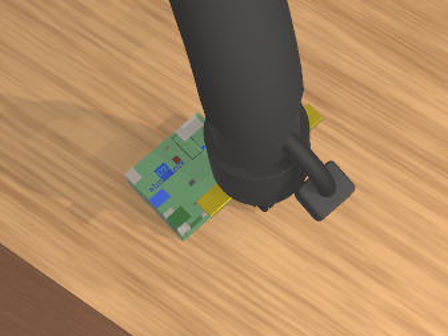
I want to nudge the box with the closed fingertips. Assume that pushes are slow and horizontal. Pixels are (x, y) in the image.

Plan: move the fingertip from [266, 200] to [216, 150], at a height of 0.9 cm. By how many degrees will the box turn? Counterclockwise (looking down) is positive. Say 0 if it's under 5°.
33
